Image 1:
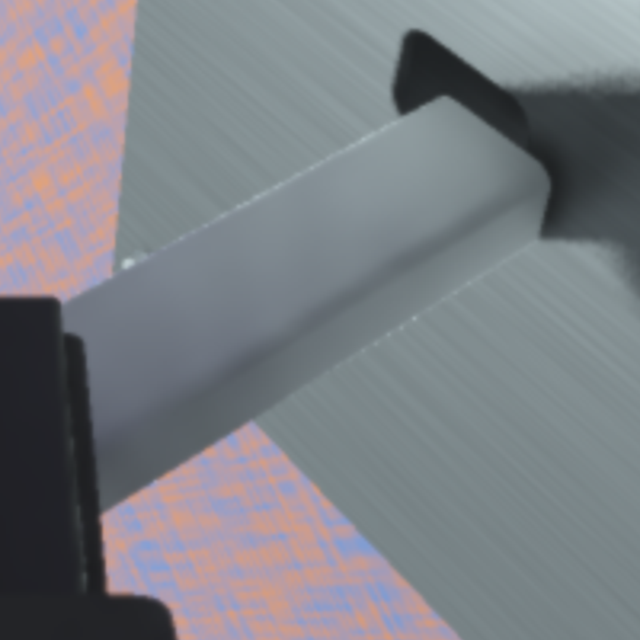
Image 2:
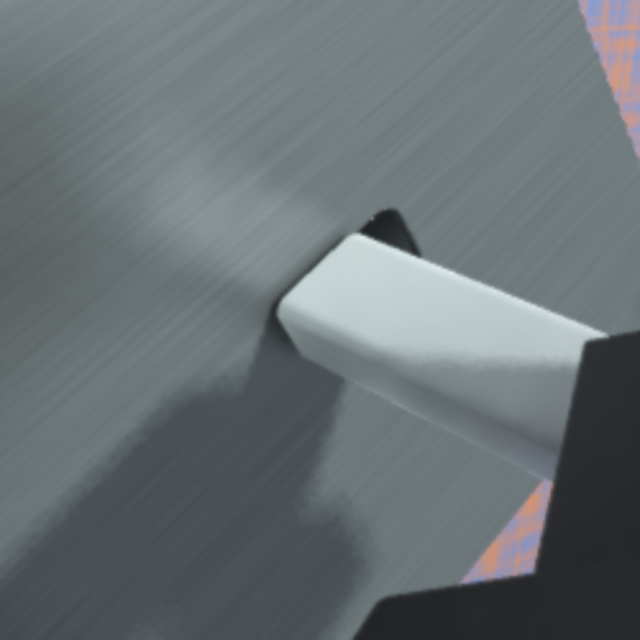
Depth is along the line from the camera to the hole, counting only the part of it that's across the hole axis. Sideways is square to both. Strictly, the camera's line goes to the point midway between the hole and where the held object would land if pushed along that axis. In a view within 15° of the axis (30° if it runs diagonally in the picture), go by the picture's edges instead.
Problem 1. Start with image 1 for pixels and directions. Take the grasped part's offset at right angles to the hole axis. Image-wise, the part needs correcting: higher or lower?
Higher
